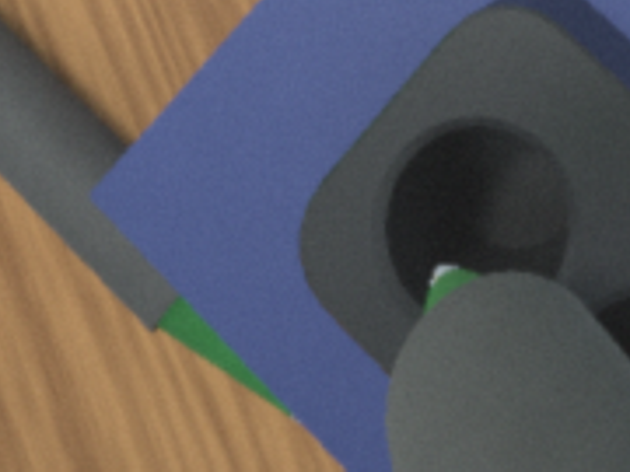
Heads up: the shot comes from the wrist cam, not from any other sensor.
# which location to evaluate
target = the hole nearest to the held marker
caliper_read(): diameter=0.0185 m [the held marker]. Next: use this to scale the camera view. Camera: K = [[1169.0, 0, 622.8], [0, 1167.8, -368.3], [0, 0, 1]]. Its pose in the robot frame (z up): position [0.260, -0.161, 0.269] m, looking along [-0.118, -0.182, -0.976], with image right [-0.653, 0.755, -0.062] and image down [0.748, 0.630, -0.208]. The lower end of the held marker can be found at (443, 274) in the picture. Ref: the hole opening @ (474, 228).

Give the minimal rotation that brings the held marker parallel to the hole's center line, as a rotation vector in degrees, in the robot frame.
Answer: [12, 15, 0]
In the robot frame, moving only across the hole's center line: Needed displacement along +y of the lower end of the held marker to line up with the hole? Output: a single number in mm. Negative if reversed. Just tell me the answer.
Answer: 0.3
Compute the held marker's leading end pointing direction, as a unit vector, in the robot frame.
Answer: [0.26, -0.20, -0.95]
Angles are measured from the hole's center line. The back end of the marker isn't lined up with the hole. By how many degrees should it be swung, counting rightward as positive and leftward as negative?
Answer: -18.7°
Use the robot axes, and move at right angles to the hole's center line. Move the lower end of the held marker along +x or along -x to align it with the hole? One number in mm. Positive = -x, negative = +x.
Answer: -0.4
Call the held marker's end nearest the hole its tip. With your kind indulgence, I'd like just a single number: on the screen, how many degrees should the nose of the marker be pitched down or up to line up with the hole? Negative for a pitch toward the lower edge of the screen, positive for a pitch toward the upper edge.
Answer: +3.4°
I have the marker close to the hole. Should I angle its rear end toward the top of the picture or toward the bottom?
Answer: Bottom
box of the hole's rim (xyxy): [383, 128, 567, 331]
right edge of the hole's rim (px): (567, 230)
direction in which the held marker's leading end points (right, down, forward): [-0.26, 0.26, 0.93]
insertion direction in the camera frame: [0.06, 0.21, 0.98]
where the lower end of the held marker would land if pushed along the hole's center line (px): (475, 224)
